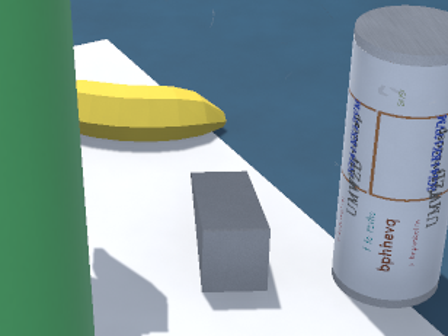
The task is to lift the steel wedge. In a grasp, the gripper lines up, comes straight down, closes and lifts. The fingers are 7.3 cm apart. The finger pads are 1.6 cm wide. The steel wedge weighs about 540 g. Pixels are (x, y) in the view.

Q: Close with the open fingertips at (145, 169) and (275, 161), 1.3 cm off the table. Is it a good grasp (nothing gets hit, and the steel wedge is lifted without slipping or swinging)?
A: No
